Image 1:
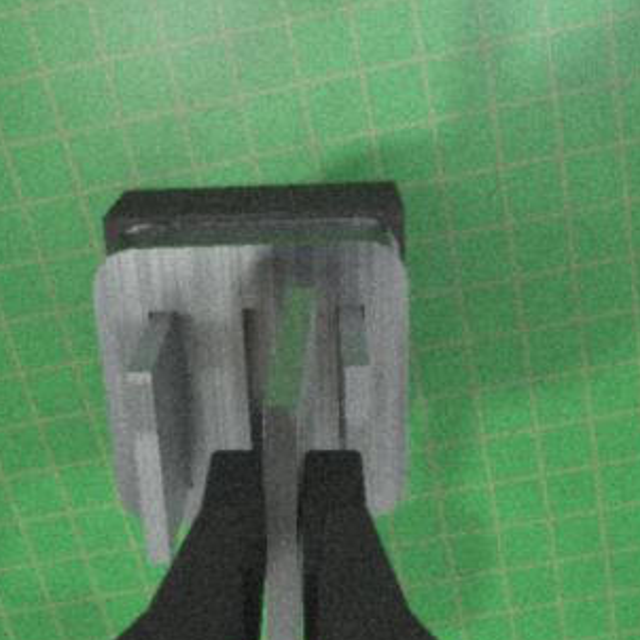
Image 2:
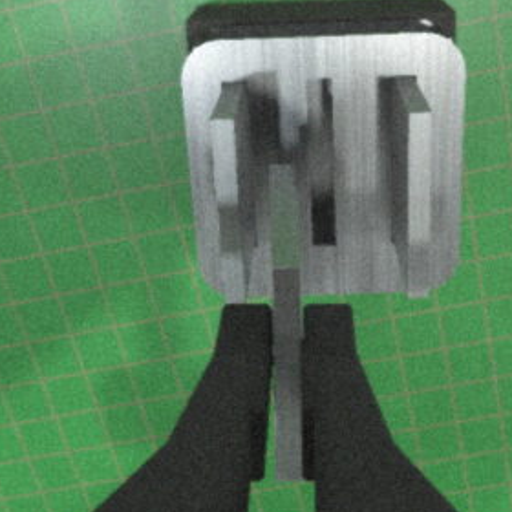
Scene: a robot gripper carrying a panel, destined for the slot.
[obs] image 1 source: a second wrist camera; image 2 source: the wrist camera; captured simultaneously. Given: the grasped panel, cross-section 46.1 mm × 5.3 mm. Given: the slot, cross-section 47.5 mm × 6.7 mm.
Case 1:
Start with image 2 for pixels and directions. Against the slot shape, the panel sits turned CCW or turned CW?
CW
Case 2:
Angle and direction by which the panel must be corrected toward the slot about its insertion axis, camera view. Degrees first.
2° counterclockwise
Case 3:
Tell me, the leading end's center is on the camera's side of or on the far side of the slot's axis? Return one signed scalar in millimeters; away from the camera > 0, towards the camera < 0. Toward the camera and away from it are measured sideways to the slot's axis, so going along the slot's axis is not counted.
14.4
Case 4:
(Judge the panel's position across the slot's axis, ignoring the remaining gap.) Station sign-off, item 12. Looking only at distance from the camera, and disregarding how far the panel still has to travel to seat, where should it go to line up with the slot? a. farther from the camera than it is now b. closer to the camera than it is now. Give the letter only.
b
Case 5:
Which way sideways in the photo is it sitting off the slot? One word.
left
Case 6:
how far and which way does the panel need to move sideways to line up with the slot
9.8 mm right
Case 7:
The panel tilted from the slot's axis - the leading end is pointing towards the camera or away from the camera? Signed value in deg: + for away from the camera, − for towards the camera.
0
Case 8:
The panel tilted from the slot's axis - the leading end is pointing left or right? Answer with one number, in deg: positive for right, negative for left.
-3
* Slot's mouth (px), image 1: (261, 400)
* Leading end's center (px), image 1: (302, 389)
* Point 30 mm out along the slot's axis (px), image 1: (254, 461)
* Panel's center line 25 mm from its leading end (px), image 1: (294, 446)
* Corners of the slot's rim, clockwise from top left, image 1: (241, 308), (270, 307), (280, 484), (253, 485)
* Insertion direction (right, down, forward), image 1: [0.00, -0.36, 0.93]
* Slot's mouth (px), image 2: (321, 165)
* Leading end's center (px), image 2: (281, 252)
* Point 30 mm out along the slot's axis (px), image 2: (323, 207)
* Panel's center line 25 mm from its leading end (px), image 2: (284, 301)
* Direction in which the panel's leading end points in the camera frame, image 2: [-0.05, -0.36, 0.93]
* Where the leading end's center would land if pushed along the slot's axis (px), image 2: (284, 214)
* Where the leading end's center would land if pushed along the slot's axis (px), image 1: (303, 345)
